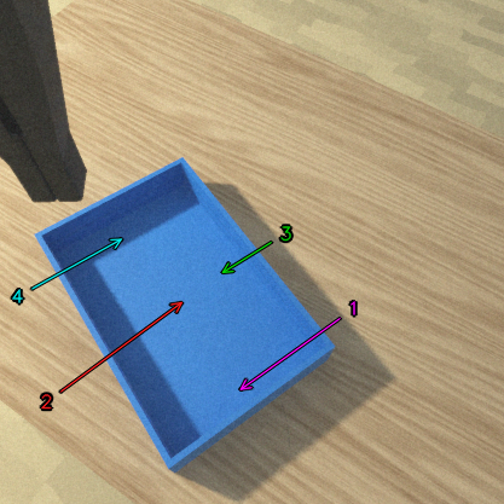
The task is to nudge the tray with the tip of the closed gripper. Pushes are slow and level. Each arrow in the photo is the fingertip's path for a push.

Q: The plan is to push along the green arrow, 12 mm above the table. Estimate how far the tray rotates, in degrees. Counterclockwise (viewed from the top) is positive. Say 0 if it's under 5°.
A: 0
